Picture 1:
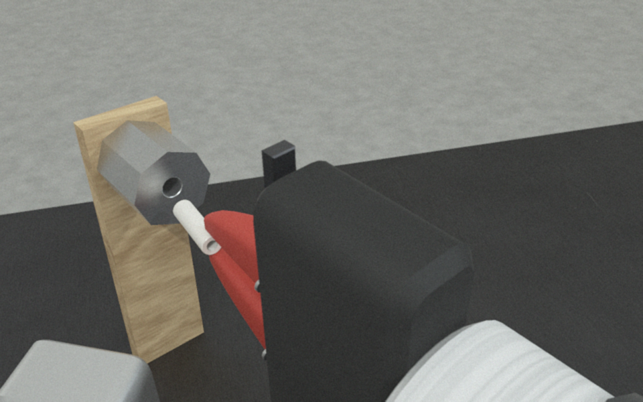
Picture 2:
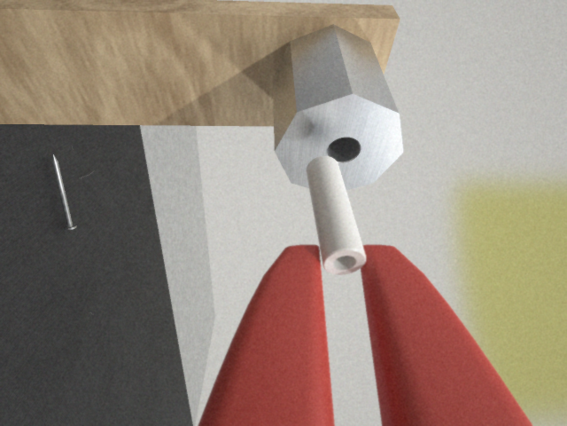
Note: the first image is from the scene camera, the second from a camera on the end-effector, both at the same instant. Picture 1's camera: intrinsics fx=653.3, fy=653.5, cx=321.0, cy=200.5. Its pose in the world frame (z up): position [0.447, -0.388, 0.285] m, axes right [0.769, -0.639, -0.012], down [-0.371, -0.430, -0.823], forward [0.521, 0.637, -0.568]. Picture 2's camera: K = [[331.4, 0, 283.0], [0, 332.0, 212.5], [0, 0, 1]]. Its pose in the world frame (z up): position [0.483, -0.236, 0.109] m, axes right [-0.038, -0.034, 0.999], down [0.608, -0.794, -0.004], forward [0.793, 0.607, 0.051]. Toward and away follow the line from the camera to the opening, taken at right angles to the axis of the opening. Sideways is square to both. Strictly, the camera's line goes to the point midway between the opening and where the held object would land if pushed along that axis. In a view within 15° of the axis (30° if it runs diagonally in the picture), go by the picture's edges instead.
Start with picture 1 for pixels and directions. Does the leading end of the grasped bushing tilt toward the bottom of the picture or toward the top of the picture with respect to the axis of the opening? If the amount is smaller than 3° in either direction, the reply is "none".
Up
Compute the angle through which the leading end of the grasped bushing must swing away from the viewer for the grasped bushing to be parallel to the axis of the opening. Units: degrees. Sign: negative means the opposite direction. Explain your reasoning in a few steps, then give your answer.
Leading end at (182, 209)
30 mm back along its center line: (211, 244)
If it were straight, that would be at (220, 242)
The difference has a component of 5.0 px toward the viewer
At about 1.78 px/mm, that's 5.0 / 1.78 = 2.8 mm
Its tail end leans asin(2.8 / 30) = 5° that way, so its leading end points away from the viewer
Answer: -5
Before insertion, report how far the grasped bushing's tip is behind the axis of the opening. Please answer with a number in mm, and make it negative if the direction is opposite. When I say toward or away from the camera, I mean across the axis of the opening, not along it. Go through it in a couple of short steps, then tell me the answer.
Picture 1: leading end at (182, 209), opening at (172, 187)
Picture 2: leading end at (322, 169), opening at (343, 150)
Let g be the gap along the axis, d the offset away from picture 1's camera, and s the offset downward in picture 1
s ≈ 4.1 mm
In picture 1 it looks 9.4 mm out along the axis: 0.64 g + 0.77 d - 0.01 s = 9.4
In picture 2 it looks -6.4 mm across the axis (right is positive): -0.97 d - 0.23 s = -6.4
Solving: g = 8.0 mm, d = 5.6 mm
Answer: 5.6
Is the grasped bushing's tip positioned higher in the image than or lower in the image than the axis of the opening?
Lower
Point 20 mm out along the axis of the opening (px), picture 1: (196, 207)
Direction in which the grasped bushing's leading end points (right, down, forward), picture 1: [-0.53, -0.46, 0.72]
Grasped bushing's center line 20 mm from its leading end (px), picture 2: (335, 223)
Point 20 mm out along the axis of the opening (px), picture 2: (355, 205)
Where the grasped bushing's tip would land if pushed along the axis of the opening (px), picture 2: (319, 149)
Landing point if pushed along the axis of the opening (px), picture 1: (173, 201)
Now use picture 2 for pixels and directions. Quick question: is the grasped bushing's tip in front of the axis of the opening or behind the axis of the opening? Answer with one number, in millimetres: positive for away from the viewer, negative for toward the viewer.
-2.4
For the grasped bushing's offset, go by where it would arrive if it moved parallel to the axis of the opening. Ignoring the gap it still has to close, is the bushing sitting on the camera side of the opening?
Yes
